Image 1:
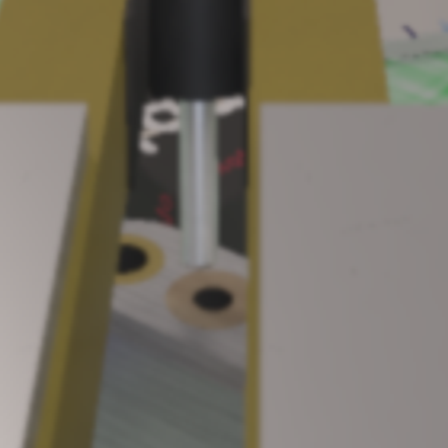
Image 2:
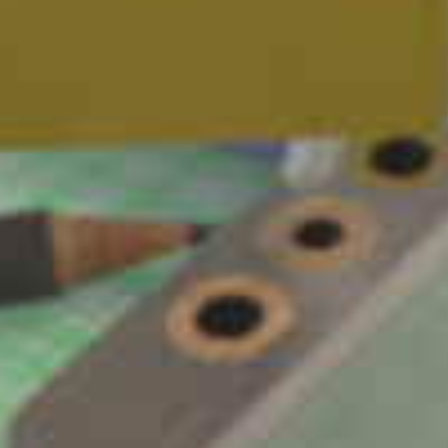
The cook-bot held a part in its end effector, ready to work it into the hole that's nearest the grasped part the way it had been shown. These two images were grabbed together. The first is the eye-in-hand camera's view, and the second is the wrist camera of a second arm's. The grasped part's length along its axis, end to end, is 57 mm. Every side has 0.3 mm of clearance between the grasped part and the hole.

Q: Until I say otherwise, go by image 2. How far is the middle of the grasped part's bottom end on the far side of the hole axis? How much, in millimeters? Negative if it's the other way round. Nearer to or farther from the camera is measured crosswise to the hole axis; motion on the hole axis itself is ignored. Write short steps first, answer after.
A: Image 2: leading end at (302, 180), hole at (318, 234)
Image 1: leading end at (199, 267), hole at (213, 299)
Let g be the gap along the axis, d the offset away from image 2's camera, and s the offset to the right in image 2
s ≈ -0.8 mm
In image 2 it looks 4.7 mm out along the axis: 0.77 g + 0.64 d = 4.7
In image 1 it looks -1.7 mm across the axis (right is positive): -0.99 d - 0.14 s = -1.7
Solving: g = 4.6 mm, d = 1.8 mm
So: 1.8

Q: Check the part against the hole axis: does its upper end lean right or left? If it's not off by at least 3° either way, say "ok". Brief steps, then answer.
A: Leading end at (302, 180)
10 mm back along its center line: (340, 90)
If it were straight, that would be at (291, 86)
The difference has a component of 47.9 px right
At about 12.12 px/mm, that's 47.9 / 12.12 = 4.0 mm
Its upper end leans asin(4.0 / 10) = 24° that way, so its leading end points left
So: Right

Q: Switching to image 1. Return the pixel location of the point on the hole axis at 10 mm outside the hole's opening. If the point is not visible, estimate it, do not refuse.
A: (216, 218)

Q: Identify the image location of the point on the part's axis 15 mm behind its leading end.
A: (198, 123)

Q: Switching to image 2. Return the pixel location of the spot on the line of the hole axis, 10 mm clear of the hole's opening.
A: (308, 143)

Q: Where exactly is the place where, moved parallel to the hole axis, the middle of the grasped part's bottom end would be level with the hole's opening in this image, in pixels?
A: (307, 222)

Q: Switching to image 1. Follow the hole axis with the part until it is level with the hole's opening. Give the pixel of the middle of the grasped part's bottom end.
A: (197, 304)

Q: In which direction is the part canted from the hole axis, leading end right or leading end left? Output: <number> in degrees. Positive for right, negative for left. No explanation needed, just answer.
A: 3
